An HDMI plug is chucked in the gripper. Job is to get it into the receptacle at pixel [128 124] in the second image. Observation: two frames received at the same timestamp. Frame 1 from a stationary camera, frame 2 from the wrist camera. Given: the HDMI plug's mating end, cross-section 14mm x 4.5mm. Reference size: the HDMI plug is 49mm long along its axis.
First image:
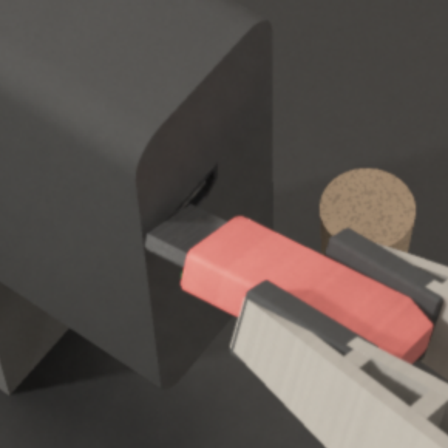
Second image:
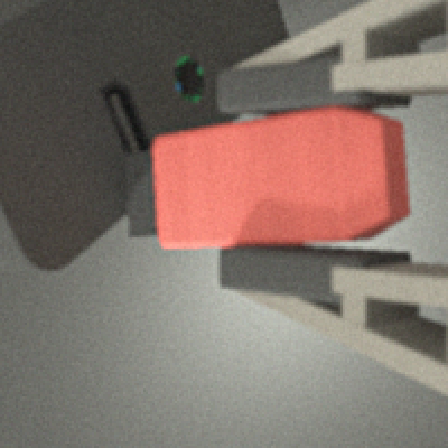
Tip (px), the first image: (166, 228)
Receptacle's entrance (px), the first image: (190, 204)
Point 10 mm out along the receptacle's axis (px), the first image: (234, 232)
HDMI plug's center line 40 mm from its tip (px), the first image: (365, 328)
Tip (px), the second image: (135, 196)
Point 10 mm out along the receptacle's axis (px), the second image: (172, 118)
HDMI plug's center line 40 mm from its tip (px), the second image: (333, 175)
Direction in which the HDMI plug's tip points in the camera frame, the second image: [-0.66, 0.09, 0.74]
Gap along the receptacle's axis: 3.0 mm
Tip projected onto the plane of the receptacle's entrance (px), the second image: (123, 196)
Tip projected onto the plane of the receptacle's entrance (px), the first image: (153, 220)
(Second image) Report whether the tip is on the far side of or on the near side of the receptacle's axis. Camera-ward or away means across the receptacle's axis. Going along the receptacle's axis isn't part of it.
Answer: Near side
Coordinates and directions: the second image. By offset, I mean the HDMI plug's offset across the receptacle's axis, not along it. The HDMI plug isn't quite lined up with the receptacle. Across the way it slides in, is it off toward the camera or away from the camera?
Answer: toward
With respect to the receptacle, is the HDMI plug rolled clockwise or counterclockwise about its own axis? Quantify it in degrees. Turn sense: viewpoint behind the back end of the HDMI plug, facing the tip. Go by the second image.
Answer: Clockwise, 29°
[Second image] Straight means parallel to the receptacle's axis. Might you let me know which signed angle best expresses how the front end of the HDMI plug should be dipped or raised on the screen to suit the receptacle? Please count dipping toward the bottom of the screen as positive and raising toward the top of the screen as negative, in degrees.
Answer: -2°
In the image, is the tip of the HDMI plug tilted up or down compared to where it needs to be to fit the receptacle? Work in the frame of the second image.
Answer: down
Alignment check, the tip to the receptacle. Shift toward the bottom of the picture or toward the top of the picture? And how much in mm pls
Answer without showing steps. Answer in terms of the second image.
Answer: Up, 12.5 mm
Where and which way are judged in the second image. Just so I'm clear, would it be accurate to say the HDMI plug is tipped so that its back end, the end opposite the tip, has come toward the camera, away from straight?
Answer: Yes
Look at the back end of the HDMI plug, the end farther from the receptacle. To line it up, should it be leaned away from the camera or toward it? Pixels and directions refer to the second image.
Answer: Away
